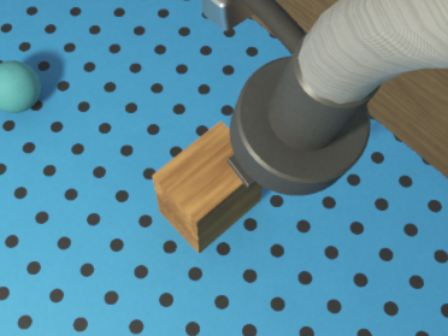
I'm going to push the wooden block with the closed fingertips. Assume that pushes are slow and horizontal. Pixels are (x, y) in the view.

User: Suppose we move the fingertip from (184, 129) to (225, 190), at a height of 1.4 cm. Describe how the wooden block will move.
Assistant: It slides, and turns clockwise by about 30° (seen from above).
